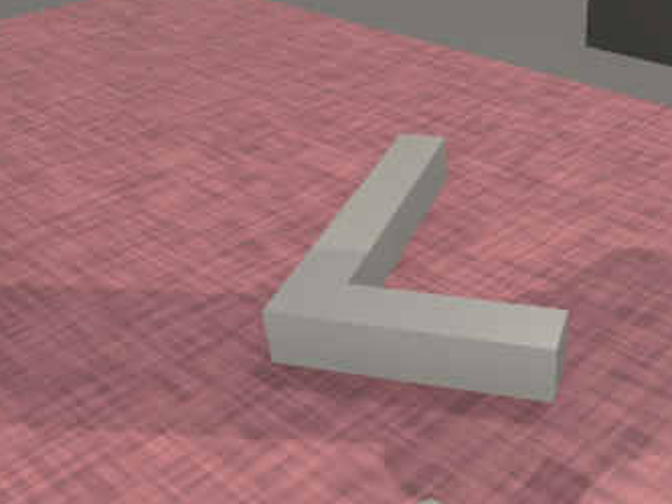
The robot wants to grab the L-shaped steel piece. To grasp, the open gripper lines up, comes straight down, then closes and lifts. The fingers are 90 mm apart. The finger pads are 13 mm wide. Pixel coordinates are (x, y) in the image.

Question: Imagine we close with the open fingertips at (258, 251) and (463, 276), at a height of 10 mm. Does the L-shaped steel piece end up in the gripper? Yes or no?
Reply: Yes
